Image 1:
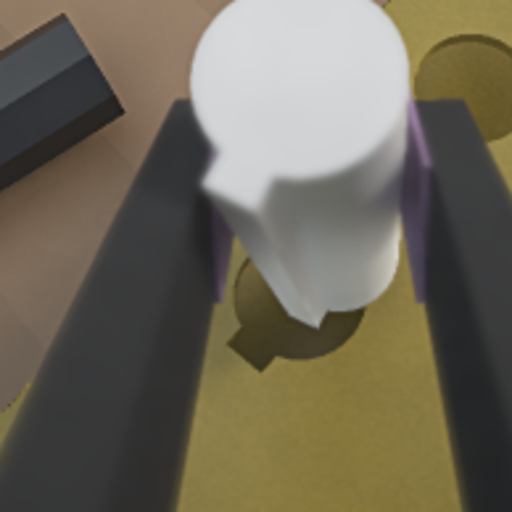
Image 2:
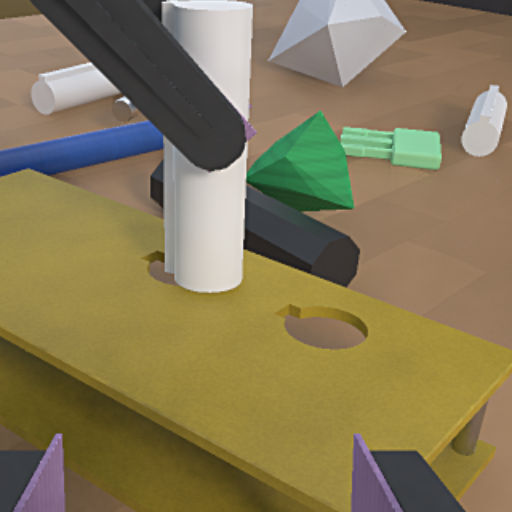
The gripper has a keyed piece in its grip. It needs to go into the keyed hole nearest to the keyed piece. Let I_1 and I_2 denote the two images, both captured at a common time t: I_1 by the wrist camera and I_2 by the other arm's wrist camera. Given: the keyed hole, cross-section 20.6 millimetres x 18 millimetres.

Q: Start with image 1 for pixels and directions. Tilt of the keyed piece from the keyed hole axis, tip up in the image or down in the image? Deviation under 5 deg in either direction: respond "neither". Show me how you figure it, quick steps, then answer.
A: Tip at (339, 254)
50 mm back along its center line: (309, 123)
If it were straight, that would be at (331, 108)
The difference has a component of 14.9 px down in the image
At about 10.98 px/mm, that's 14.9 / 10.98 = 1.4 mm
Its top leans asin(1.4 / 50) = 2° that way, so its tip points up in the image
Answer: neither
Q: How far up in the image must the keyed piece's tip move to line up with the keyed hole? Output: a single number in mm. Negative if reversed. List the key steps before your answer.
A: Tip at (339, 254), keyed hole at (299, 295)
Gap along the axis ≈ 0.6 mm
Pushed straight in, it lands at (339, 255)
Its miss has a component of 39.4 px up in the image
Scale that way ≈ 7.08 px/mm
Offset = 39.4 / 7.08 = 5.6 mm
Answer: -5.6
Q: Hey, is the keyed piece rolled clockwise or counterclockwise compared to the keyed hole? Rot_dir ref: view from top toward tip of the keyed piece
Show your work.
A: Across its tip, its midline runs from (288, 229) to (391, 278)
Matched to the keyed hole, that would run from (295, 219) to (384, 289)
So it's rolled about 12° counterclockwise
Answer: Counterclockwise
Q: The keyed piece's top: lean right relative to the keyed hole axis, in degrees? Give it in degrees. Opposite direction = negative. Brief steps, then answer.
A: Tip at (339, 254)
50 mm back along its center line: (309, 123)
If it were straight, that would be at (331, 108)
The difference has a component of 22.0 px left
At about 12.0 px/mm, that's 22.0 / 12.0 = 1.8 mm
Its top leans asin(1.8 / 50) = 2° that way, so its tip points right
Answer: -2
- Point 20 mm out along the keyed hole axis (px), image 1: (290, 260)
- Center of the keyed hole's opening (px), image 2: (184, 268)
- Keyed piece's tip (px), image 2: (208, 277)
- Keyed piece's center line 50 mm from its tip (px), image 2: (212, 57)
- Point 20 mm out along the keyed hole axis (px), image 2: (187, 190)
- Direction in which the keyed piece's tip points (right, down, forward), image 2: [-0.02, 0.88, 0.47]
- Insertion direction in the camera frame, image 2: [-0.04, 0.86, 0.50]
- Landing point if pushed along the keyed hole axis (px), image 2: (208, 279)
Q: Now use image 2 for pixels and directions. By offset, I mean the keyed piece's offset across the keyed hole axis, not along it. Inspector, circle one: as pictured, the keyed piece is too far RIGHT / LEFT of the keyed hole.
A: Right
